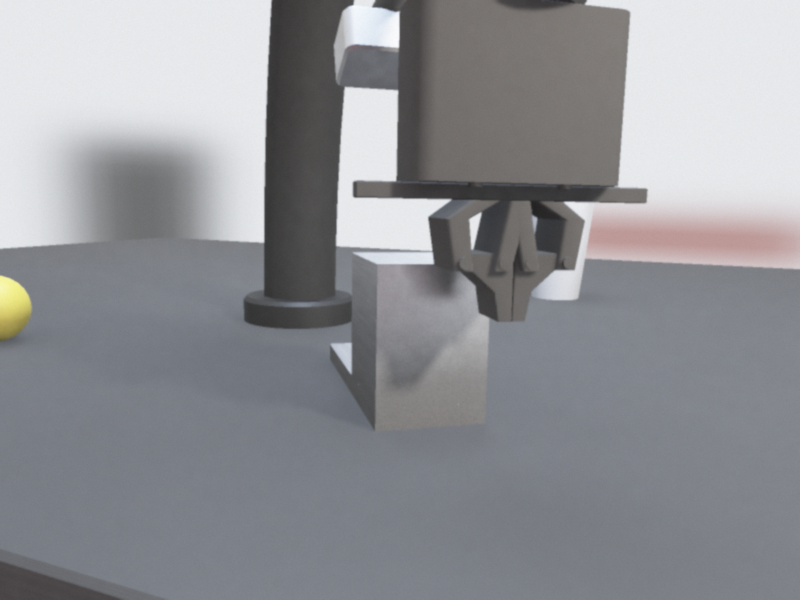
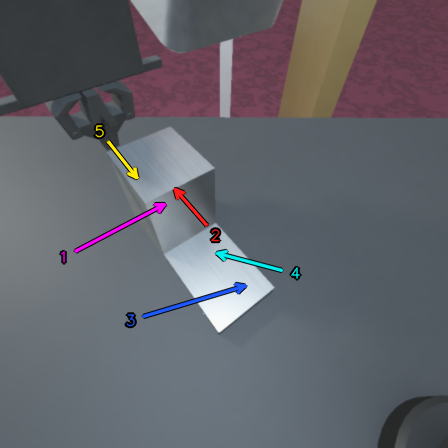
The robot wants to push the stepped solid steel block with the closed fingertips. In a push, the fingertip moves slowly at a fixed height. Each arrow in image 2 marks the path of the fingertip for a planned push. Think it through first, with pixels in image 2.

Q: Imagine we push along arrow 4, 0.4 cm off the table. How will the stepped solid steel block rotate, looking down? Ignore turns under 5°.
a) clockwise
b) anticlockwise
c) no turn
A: Center of mass: (175, 207)
Path: (281, 270) to (217, 253)
Looking along the push, its line passes 1.6 cm left of the center of mass.
Pushing on the left turns it clockwise.
Answer: a
